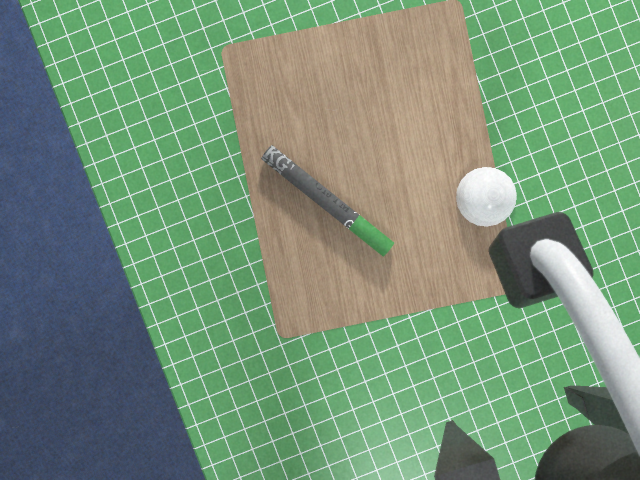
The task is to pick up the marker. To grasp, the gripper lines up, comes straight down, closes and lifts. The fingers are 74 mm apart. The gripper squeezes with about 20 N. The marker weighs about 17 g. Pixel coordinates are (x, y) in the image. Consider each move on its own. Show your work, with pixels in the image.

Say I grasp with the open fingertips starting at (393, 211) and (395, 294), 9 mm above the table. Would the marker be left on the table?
Way in: clear.
The fingers overlap it by 7 mm from their tips.
They meet a corner or a slope.
That's too steep for friction to hold.
Answer: Yes.

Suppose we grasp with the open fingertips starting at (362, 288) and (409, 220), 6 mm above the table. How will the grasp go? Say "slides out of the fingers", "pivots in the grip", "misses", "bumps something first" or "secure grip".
Way in: clear.
The fingers overlap it by 10 mm from their tips.
Width at the pads: 15 mm
Once gripped, the pads press on it head-on.
Weight: about 17 g
Center of mass: (328, 201), 68 mm horizontally from the middle of where it's gripped
The pads can hold that.
Answer: secure grip

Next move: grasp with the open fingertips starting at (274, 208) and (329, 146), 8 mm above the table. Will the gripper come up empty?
Way in: clear.
The fingers overlap it by 8 mm from their tips.
Width at the pads: 15 mm
Once gripped, the pads press on it about 5° from head-on.
Weight: about 17 g
Center of mass: (328, 201), 32 mm horizontally from the middle of where it's gripped
The pads can hold that.
Answer: No.

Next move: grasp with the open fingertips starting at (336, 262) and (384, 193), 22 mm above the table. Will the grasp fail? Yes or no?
Way in: clear.
Between the pads: nothing. They close 6 mm short of it.
Answer: Yes

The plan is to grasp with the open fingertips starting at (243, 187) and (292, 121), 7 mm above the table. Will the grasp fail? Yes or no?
Way in: clear.
The fingers overlap it by 9 mm from their tips.
Width at the pads: 15 mm
Once gripped, the pads press on it head-on.
Weight: about 17 g
Center of mass: (328, 201), 68 mm horizontally from the middle of where it's gripped
The pads can hold that.
Answer: No
